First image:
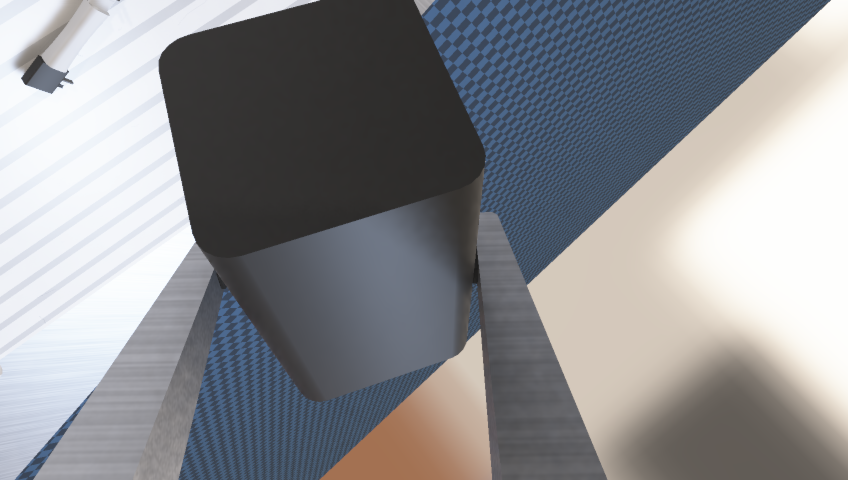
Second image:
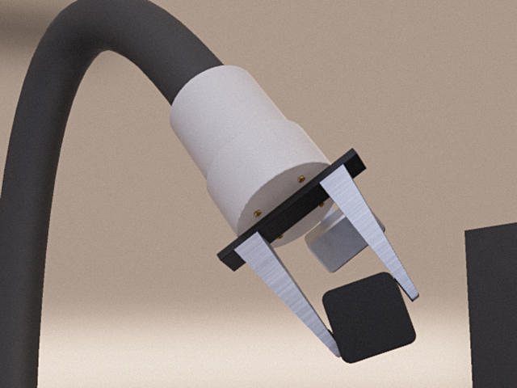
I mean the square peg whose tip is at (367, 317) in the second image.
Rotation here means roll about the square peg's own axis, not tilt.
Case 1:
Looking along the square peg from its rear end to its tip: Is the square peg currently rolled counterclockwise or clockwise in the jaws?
Counterclockwise

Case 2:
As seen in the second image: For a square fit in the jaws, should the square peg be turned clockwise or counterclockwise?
Counterclockwise

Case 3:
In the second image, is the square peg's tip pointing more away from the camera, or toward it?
Toward
